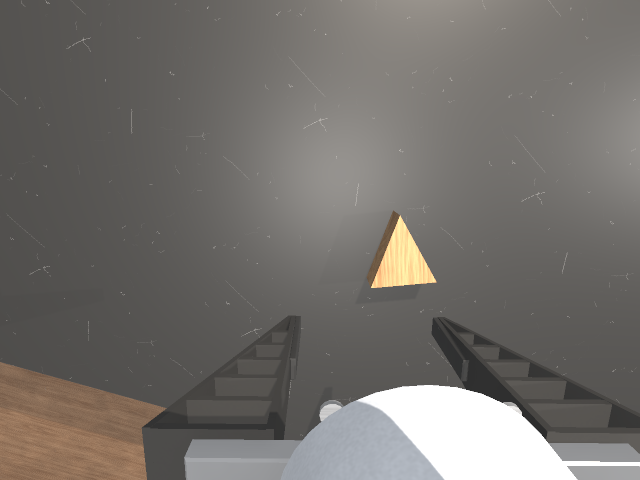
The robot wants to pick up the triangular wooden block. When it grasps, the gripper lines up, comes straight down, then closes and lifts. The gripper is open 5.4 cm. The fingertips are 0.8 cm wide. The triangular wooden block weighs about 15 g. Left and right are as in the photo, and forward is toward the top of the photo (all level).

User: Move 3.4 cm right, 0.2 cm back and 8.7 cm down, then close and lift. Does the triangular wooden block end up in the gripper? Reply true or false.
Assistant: false

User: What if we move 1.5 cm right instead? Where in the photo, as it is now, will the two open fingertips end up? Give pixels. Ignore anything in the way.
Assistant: (336, 324) and (467, 325)

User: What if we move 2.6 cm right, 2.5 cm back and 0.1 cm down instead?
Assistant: (362, 376) and (488, 377)

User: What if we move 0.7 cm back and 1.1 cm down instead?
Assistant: (302, 327) and (423, 328)

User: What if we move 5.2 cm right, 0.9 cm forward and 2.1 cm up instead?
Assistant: (444, 326) and (597, 328)
